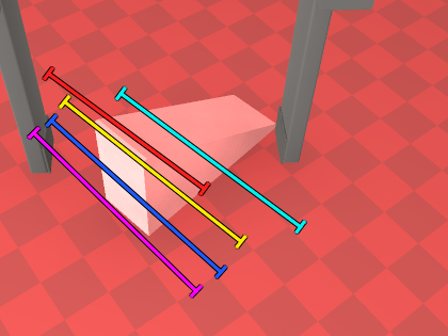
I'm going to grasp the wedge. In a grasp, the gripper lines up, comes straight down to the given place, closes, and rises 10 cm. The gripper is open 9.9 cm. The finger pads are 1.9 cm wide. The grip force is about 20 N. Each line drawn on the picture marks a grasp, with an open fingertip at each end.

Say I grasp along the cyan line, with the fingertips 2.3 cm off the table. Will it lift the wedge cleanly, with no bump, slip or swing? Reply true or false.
true
